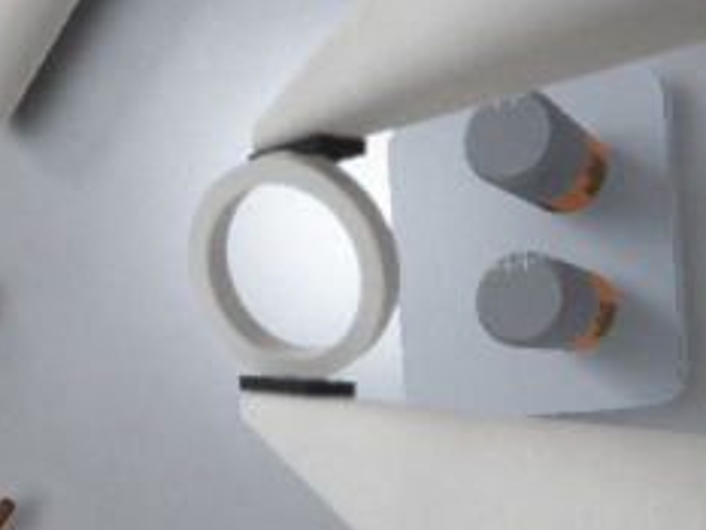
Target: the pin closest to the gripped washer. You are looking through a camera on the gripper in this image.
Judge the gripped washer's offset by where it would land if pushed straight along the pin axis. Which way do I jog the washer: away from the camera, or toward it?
toward
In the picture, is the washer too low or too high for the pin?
It's too low in the picture.
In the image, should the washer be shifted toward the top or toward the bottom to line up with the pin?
Toward the top
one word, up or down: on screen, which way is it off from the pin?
down
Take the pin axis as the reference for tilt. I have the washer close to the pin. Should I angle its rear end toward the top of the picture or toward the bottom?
Top
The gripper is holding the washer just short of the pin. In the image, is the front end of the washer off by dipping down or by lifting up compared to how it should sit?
up
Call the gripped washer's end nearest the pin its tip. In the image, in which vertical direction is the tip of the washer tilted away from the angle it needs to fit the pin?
Up
